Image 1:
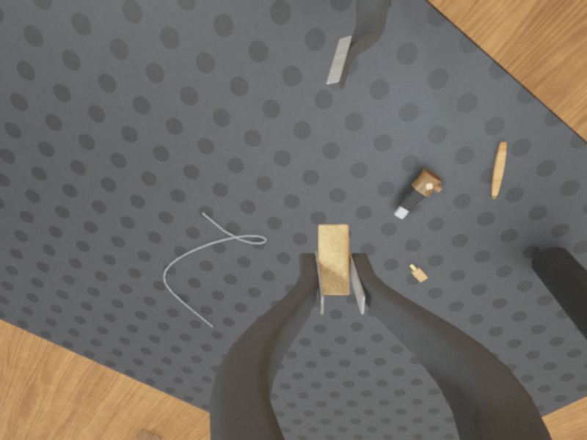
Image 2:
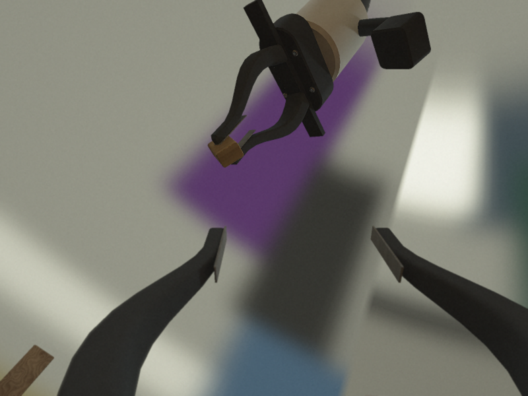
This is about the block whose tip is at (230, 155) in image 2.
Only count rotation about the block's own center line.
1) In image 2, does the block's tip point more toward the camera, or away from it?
Toward
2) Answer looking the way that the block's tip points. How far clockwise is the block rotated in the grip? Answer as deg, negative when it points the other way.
-5
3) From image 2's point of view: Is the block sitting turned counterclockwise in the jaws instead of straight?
No
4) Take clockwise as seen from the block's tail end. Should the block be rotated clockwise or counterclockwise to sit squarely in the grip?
Clockwise
